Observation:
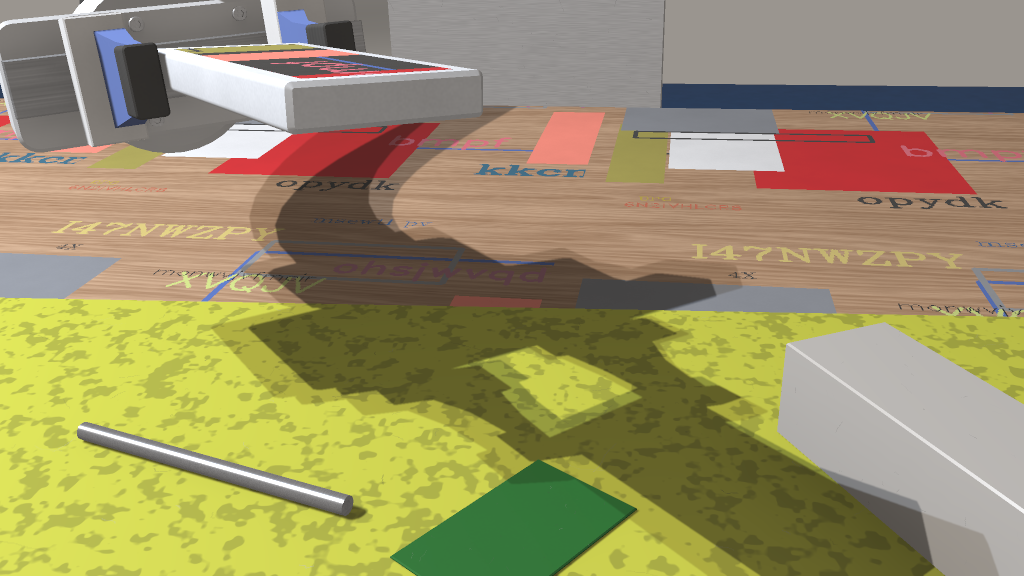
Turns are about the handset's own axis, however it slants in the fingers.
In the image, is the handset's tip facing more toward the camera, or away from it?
Toward
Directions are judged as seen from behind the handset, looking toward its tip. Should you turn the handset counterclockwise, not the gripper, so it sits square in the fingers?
No
